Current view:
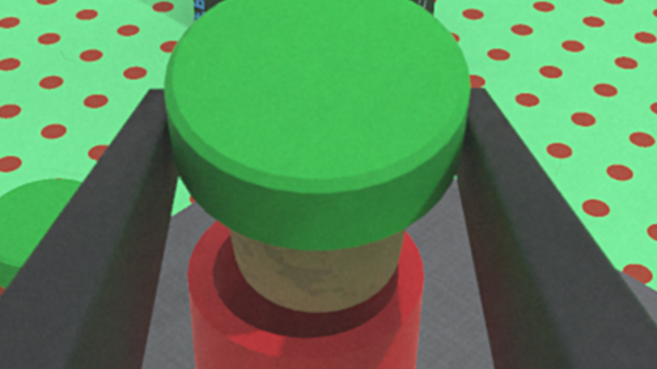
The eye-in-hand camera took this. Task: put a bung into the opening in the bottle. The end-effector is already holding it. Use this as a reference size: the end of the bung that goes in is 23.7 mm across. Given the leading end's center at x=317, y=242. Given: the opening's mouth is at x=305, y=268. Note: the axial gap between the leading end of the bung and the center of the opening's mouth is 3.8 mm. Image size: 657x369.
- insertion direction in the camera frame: [-0.01, 0.80, 0.60]
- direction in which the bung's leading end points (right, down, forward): [0.00, 0.68, 0.73]

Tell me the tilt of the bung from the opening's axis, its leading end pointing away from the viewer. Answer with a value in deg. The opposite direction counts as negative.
+10

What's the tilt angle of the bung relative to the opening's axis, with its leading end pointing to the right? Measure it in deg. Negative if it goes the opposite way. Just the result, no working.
+1
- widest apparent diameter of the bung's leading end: 166 px
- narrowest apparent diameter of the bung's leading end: 132 px
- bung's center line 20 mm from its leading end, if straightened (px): x=319, y=116

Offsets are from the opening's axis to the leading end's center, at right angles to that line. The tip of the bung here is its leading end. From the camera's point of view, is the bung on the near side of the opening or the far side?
The far side.

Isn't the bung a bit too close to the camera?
No
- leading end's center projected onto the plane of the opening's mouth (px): x=317, y=263
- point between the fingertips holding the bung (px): x=317, y=117
